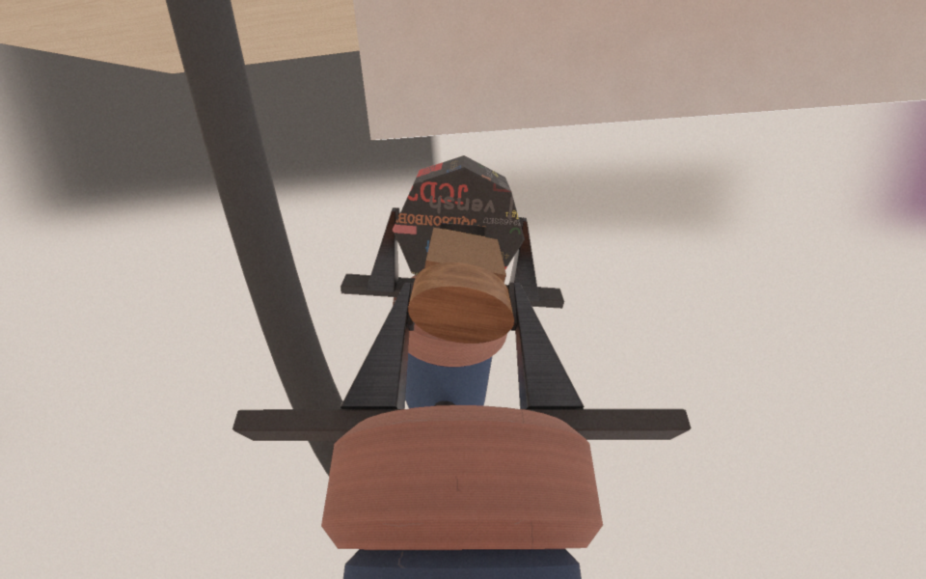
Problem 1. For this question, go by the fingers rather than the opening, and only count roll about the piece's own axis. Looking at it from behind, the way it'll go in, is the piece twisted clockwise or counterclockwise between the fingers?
clockwise
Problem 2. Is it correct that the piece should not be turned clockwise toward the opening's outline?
Yes
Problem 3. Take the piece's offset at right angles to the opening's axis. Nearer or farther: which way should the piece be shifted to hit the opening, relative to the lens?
Farther
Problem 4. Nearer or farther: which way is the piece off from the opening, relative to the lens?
Nearer
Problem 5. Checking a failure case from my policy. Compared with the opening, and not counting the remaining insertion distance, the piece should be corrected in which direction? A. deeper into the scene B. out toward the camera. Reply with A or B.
A
